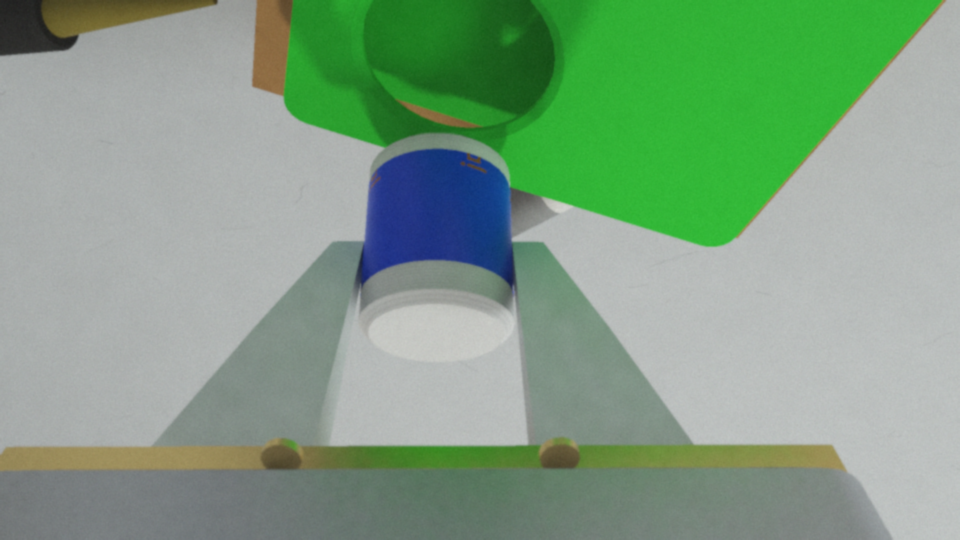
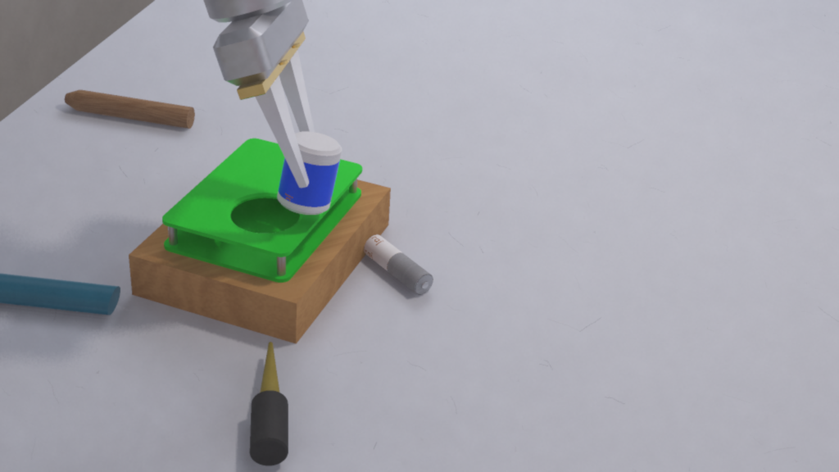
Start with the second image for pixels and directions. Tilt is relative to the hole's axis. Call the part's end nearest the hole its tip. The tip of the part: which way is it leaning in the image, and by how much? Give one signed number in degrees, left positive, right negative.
10°
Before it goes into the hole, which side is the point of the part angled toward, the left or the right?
It's angled toward the left.
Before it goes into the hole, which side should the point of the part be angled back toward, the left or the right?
It should be angled back toward the right.
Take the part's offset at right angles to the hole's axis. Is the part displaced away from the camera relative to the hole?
No
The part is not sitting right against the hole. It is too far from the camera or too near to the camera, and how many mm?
Too near to the camera, by 6.6 mm.
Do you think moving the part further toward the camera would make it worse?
Yes
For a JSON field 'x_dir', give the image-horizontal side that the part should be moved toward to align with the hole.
left
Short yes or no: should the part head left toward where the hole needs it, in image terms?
Yes
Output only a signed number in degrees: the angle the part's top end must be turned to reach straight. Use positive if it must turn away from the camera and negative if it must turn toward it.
-7
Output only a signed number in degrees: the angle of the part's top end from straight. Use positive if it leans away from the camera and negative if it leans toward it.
7
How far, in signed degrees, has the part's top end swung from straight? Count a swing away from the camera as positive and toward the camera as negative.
+7°
